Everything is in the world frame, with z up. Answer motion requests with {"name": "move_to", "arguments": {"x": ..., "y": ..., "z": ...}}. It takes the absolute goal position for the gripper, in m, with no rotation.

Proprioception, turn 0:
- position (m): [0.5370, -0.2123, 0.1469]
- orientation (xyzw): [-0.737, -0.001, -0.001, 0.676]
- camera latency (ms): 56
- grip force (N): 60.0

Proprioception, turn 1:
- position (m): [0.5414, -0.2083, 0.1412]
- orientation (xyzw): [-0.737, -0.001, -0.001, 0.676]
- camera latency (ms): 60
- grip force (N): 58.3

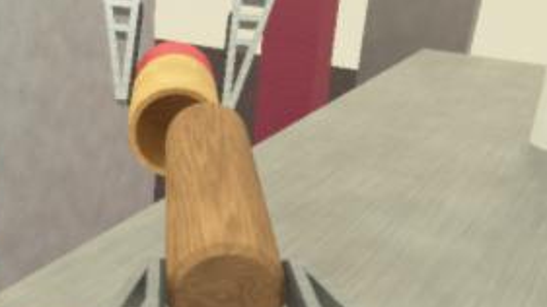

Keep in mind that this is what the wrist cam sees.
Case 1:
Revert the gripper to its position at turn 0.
{"name": "move_to", "arguments": {"x": 0.5370, "y": -0.2123, "z": 0.1469}}
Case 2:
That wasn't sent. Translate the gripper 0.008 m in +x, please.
{"name": "move_to", "arguments": {"x": 0.5494, "y": -0.2083, "z": 0.1412}}
